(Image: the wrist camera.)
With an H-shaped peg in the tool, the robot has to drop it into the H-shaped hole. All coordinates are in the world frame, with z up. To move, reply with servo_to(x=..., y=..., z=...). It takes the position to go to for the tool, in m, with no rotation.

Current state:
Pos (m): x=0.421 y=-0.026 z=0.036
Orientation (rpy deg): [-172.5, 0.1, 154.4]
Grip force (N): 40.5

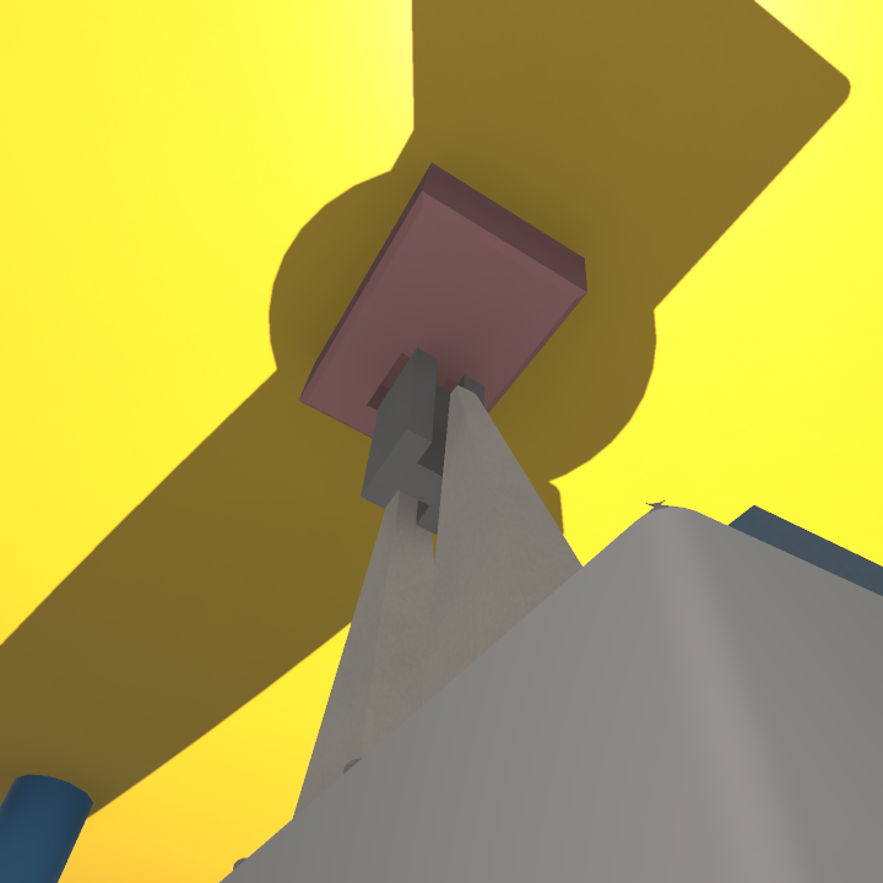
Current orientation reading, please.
[-172.5, 0.1, 154.4]
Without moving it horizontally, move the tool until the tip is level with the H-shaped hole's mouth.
servo_to(x=0.421, y=-0.026, z=0.032)
